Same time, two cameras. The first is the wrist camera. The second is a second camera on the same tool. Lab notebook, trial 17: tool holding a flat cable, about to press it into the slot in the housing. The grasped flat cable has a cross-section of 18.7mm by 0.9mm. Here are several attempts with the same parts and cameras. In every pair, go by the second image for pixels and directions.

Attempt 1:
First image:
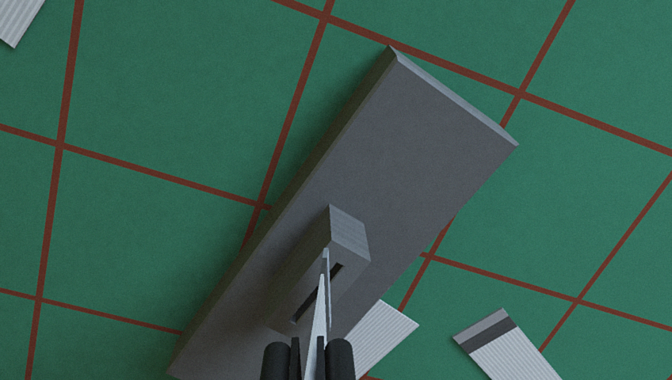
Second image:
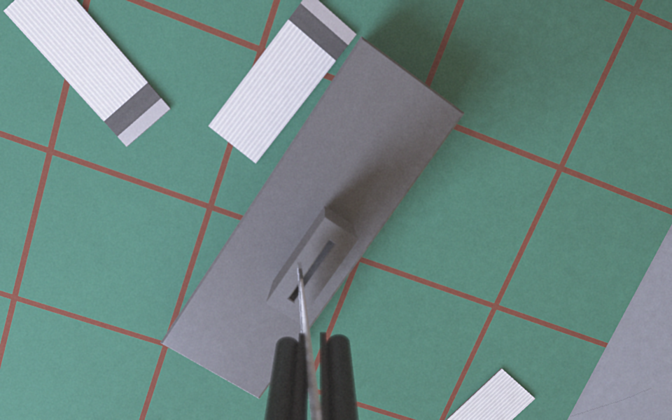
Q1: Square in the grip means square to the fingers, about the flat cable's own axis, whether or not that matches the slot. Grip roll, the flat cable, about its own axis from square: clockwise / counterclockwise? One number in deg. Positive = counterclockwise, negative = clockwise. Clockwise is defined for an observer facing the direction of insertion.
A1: 0

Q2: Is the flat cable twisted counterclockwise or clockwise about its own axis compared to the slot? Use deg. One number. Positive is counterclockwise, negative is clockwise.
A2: 36

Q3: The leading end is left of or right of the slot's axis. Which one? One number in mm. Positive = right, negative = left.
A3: -2.1

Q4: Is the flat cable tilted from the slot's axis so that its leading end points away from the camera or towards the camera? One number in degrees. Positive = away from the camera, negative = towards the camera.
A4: -3
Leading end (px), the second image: (301, 295)
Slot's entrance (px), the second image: (311, 271)
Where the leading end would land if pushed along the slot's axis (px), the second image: (301, 290)

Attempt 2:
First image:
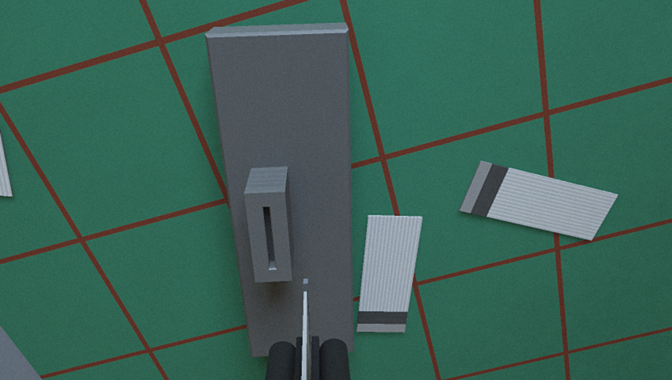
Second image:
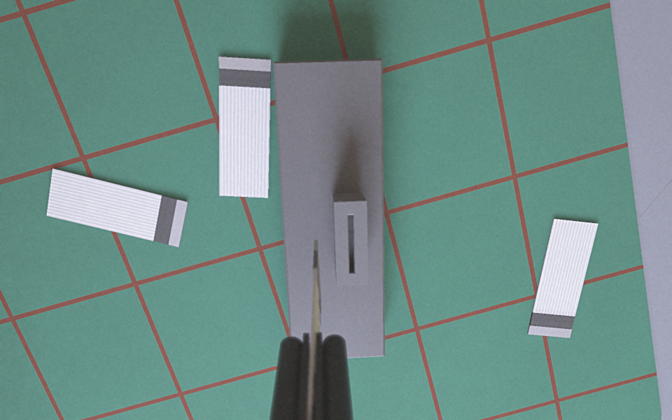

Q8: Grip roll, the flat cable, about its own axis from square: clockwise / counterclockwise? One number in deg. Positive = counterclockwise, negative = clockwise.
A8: 0

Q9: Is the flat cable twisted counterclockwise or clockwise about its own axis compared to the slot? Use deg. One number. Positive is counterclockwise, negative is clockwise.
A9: 0

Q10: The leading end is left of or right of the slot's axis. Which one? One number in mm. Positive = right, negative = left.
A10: -10.2

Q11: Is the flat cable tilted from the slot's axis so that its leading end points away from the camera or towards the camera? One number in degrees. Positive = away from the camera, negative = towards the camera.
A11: -22
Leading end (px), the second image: (317, 269)
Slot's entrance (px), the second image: (351, 244)
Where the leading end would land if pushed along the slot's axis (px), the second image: (318, 237)

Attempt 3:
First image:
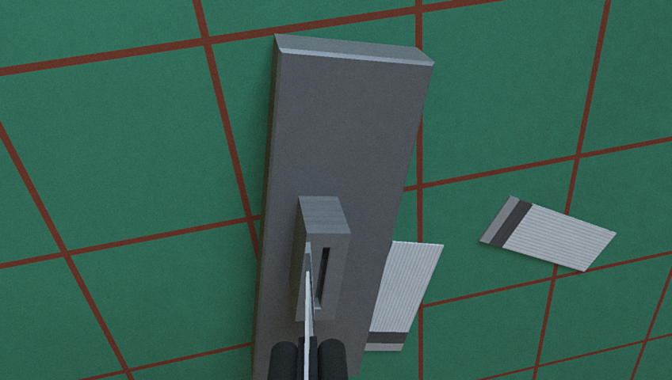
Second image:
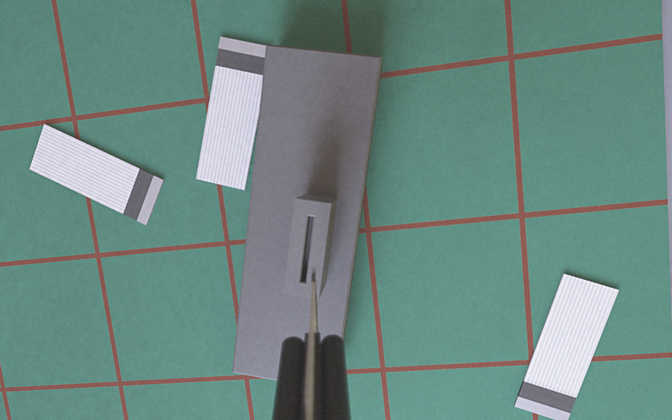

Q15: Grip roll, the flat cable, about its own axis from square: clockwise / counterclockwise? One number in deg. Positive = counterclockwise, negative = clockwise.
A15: 0

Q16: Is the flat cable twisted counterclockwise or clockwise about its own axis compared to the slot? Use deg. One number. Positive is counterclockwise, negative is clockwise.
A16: 9

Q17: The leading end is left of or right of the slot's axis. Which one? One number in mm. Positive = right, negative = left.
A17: 4.3

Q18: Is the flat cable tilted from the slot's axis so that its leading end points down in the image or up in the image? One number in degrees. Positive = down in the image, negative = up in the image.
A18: -5
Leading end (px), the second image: (315, 301)
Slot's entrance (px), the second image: (306, 249)
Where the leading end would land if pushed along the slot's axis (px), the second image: (321, 288)

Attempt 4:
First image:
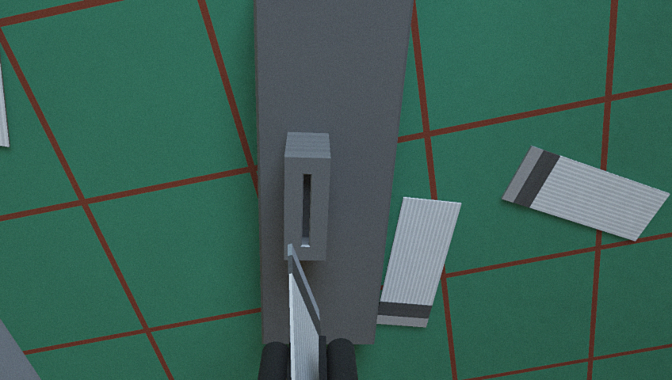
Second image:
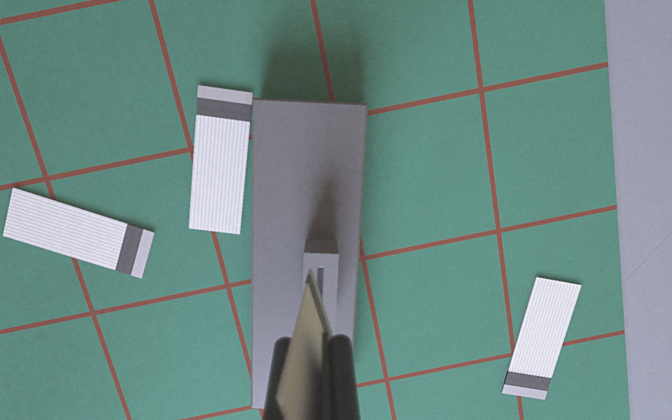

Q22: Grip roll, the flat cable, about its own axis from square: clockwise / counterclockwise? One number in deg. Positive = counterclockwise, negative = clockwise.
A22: 15

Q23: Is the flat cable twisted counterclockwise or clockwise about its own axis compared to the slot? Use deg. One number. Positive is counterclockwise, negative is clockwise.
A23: 19

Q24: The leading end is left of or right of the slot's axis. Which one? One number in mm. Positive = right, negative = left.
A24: 0.4

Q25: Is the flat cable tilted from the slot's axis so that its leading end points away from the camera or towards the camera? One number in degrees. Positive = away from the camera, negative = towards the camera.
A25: 0
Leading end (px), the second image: (320, 301)
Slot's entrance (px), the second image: (319, 297)
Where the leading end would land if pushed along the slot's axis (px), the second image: (320, 277)

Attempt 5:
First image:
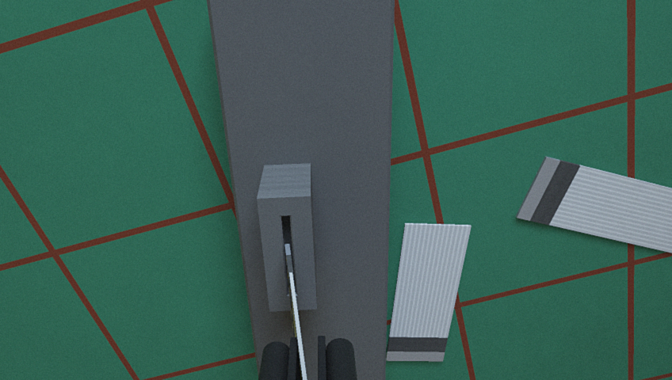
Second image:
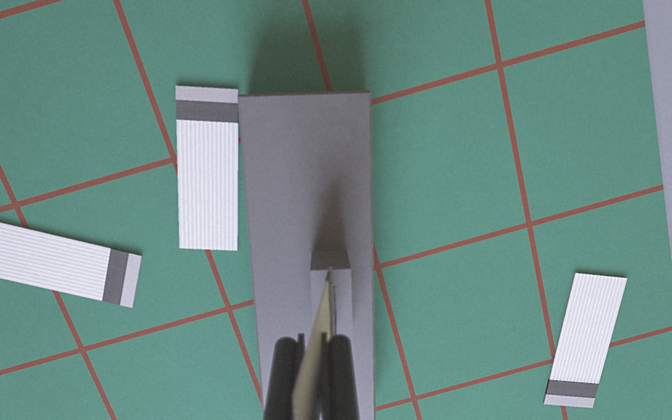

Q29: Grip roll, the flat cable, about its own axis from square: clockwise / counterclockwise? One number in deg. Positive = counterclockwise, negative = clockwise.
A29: 0

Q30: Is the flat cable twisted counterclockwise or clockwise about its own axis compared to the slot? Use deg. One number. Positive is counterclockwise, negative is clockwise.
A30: 0

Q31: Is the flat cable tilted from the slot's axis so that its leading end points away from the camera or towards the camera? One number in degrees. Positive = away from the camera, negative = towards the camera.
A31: 0
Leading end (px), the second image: (332, 300)
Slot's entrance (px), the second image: (332, 320)
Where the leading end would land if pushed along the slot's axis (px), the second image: (332, 300)
